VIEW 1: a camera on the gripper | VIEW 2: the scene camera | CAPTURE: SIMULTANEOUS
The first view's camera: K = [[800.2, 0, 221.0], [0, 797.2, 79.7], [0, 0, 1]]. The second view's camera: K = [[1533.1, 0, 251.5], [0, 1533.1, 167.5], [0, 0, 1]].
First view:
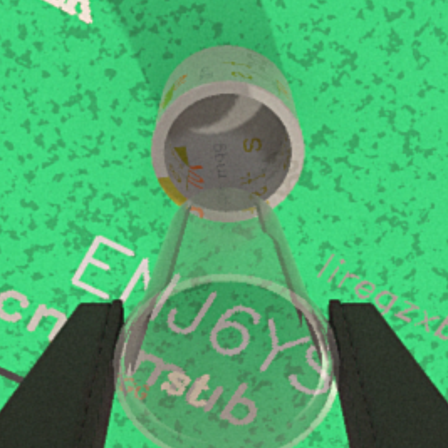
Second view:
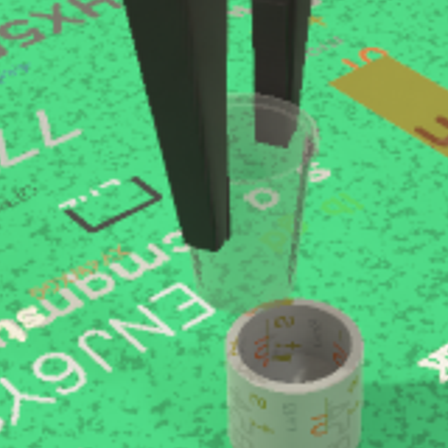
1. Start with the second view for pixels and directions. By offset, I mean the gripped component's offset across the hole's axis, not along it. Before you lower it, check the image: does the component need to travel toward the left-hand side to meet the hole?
No
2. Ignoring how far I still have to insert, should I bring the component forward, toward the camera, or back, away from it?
I should bring it forward.
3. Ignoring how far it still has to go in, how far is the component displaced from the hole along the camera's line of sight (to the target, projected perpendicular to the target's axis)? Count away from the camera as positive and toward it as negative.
+5.2 mm
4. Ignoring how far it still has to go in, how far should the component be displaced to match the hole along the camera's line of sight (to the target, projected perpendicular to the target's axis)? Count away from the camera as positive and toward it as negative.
-5.2 mm
